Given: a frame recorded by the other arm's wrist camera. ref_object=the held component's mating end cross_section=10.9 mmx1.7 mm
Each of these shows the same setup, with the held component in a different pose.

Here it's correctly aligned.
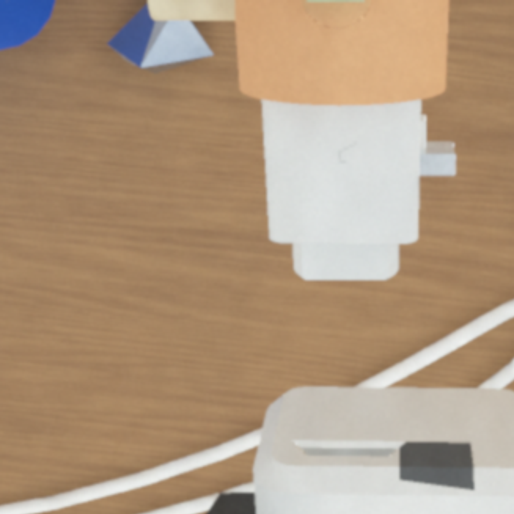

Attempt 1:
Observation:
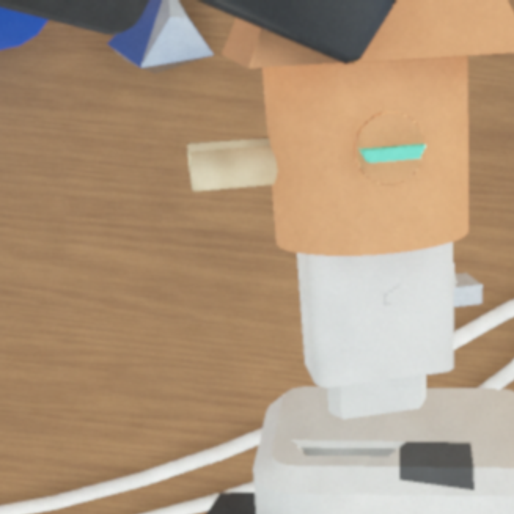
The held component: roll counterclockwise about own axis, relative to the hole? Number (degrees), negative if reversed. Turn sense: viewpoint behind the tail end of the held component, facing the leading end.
16

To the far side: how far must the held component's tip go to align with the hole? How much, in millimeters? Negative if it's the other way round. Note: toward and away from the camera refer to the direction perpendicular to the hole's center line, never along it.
4

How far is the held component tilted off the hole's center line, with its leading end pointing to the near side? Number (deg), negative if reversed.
6

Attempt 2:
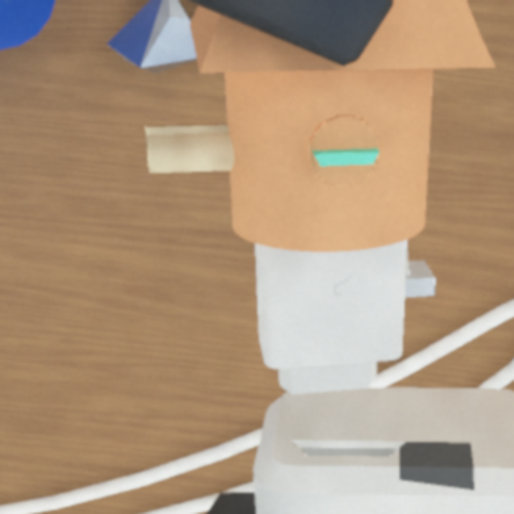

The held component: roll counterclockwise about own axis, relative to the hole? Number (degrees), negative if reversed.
13

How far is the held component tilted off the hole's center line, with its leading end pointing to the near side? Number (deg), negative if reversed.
-1

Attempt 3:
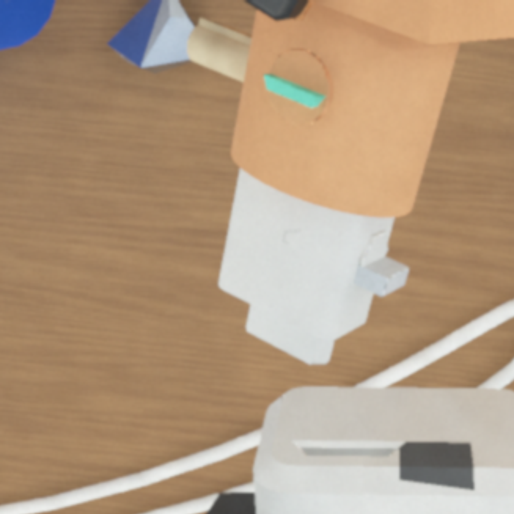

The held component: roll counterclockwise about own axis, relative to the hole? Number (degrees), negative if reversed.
-29

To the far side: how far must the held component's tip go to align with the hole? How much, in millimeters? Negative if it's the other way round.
-1

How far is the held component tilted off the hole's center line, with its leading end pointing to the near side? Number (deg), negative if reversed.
-2
